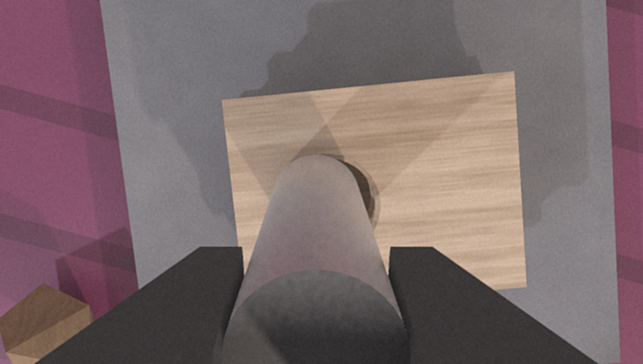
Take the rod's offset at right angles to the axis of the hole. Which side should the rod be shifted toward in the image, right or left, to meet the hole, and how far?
Right, 3.4 mm
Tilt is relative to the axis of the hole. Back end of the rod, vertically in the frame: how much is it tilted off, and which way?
3°, down
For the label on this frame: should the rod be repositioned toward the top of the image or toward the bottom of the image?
Bottom
